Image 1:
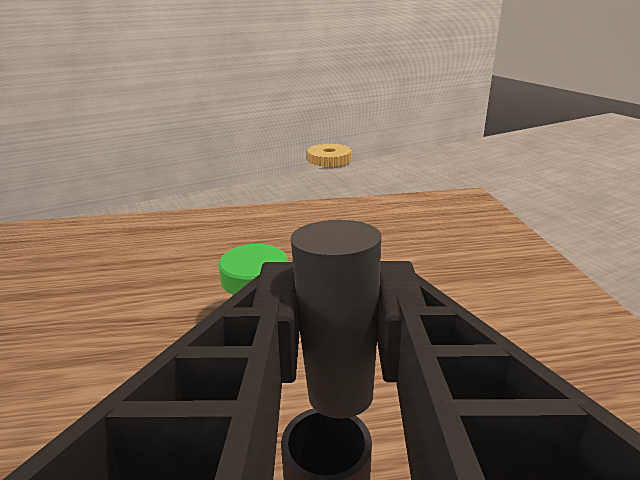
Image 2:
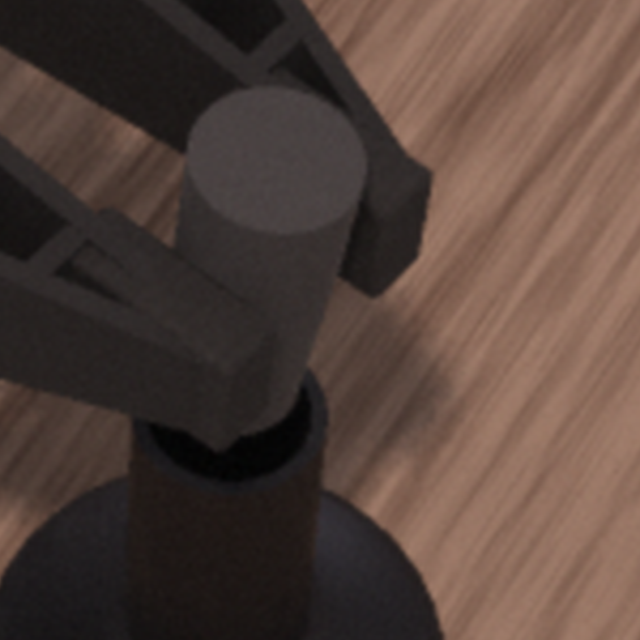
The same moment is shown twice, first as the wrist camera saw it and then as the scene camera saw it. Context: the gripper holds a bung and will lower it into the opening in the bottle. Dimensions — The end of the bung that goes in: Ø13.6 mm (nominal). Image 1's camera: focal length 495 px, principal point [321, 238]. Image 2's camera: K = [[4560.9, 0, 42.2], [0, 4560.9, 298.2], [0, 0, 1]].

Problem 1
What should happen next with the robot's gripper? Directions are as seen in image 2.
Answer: Swing the bung's back end 4.8° to the left, pivoting on its tip. Shift the bung 3.3 mm further from the camera. Then slide it straight in.
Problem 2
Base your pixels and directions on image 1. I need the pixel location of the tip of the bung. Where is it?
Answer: [340, 394]
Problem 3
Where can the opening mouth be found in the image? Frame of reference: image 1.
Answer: [326, 441]
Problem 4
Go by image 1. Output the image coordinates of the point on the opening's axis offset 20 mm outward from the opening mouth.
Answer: [325, 360]
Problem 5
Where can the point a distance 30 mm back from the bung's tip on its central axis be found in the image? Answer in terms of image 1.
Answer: [336, 245]
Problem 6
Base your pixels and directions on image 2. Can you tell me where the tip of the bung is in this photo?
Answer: [229, 376]
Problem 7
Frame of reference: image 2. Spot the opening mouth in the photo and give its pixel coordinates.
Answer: [229, 412]
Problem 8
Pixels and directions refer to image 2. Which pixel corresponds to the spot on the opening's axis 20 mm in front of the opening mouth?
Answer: [238, 277]
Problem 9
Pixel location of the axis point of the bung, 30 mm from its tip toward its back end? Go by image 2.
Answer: [274, 172]
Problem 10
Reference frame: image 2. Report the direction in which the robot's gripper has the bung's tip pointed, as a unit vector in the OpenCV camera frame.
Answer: [-0.08, 0.56, 0.83]
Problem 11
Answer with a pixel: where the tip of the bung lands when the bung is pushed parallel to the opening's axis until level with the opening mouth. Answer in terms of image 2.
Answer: [225, 443]
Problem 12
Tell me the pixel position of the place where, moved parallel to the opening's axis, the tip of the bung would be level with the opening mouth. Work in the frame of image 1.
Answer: [340, 433]
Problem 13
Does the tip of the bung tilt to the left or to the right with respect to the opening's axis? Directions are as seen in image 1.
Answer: Right
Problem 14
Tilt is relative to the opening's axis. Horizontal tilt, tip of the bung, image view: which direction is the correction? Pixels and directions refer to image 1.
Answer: Left
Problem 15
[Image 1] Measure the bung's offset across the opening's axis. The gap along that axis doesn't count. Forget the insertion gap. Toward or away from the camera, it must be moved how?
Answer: Toward the camera
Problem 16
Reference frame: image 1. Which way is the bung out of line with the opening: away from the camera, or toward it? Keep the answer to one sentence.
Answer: It is out of line away from the camera.
